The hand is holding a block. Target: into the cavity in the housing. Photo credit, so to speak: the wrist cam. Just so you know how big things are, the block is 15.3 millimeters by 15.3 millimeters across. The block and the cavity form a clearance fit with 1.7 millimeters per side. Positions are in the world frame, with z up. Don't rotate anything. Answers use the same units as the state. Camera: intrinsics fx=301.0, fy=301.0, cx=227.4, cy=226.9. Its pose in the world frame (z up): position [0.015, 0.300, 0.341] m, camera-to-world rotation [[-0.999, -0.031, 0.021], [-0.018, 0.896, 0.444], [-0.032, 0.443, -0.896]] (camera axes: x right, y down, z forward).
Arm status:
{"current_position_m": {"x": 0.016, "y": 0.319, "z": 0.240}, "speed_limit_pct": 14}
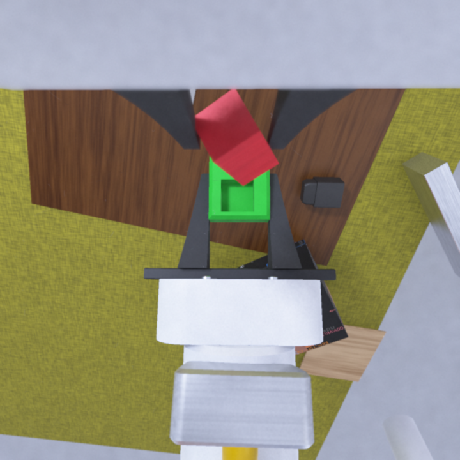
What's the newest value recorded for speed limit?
14%

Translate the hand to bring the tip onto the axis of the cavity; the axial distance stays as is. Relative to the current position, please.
{"x": 0.004, "y": 0.002, "z": 0.001}
